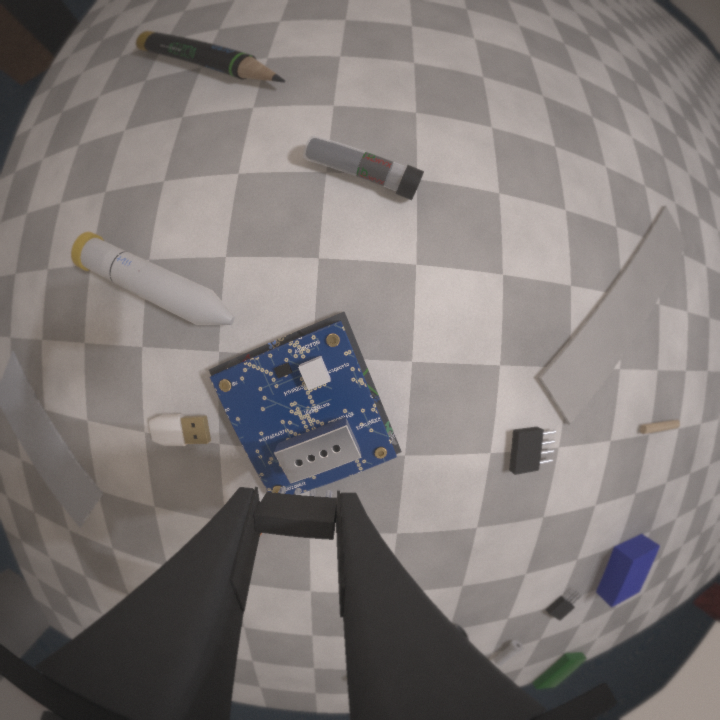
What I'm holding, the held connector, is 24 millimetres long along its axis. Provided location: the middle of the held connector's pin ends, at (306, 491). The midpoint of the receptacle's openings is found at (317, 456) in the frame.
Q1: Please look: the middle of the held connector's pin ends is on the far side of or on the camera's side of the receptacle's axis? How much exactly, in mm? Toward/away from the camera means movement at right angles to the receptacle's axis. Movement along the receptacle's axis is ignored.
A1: far side, 5.8 mm
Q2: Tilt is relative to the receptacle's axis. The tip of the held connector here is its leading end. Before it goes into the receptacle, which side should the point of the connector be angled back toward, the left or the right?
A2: It should be angled back toward the left.
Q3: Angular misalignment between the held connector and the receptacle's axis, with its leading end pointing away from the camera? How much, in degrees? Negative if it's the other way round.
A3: 5
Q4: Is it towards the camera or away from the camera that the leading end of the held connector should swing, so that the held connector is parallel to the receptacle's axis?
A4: towards
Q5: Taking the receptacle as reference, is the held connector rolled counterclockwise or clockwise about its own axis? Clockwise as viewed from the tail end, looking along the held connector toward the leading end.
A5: clockwise
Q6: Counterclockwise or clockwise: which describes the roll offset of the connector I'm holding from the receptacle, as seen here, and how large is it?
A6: Clockwise, 25°.
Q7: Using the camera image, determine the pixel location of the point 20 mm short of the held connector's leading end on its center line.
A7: (295, 520)
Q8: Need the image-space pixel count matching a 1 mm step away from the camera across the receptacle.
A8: 2.4
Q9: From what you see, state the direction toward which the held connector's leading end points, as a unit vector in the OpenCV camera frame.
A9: [-0.01, 0.00, 1.00]
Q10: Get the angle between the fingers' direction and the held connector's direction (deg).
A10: 16 degrees
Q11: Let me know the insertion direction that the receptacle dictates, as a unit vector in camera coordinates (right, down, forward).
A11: [-0.08, -0.10, 0.99]
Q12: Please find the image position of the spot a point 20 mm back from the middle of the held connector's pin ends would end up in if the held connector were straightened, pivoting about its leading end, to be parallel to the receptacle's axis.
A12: (301, 526)
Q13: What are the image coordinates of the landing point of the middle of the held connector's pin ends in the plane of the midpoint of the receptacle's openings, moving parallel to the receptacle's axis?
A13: (309, 468)
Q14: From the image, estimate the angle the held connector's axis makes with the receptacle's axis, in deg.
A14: 7 degrees
